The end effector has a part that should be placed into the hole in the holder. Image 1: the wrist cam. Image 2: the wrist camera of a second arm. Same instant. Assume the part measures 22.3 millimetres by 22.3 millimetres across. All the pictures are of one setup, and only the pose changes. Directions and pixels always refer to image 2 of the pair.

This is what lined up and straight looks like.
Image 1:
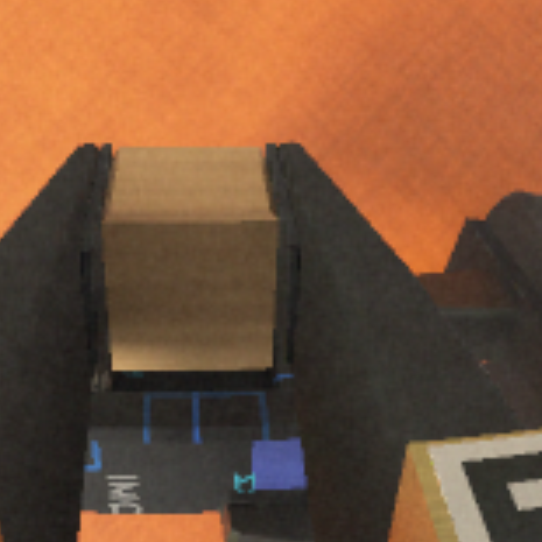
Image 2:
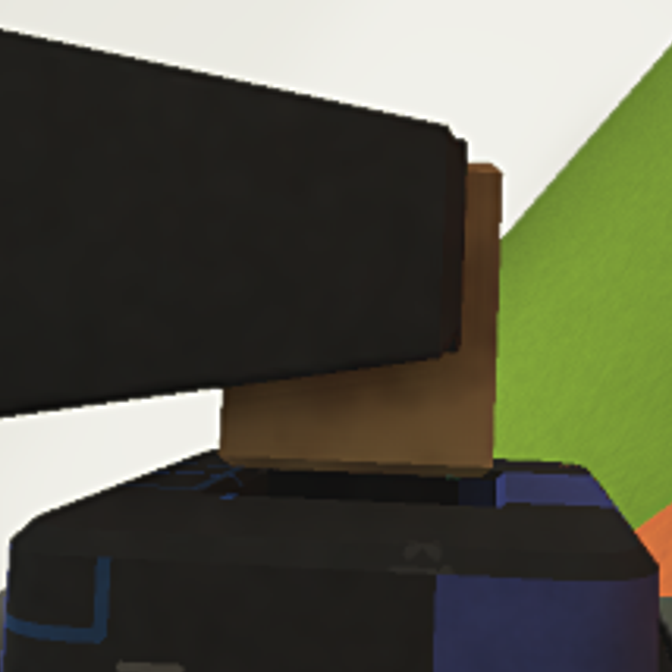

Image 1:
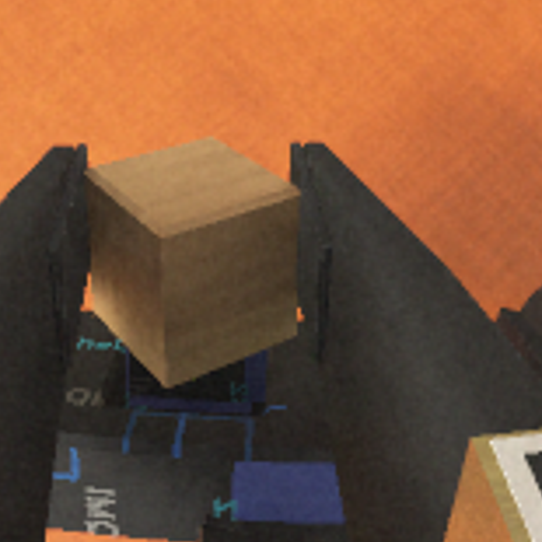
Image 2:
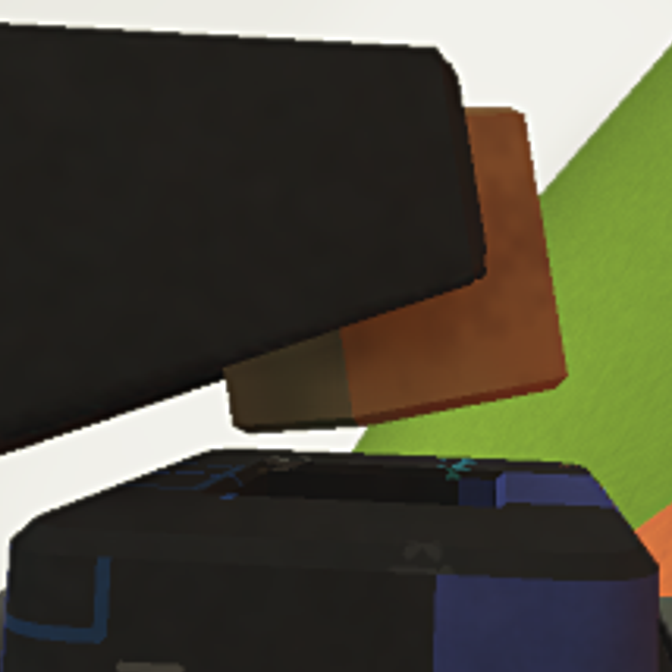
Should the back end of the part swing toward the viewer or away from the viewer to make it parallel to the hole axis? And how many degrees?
1° toward
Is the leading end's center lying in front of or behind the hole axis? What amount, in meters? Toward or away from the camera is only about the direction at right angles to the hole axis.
0.000 m
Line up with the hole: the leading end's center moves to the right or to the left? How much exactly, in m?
0.002 m left
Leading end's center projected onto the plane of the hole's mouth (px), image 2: [394, 482]
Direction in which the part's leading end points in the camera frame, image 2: [0.15, 0.99, -0.07]
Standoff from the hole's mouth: 0.006 m
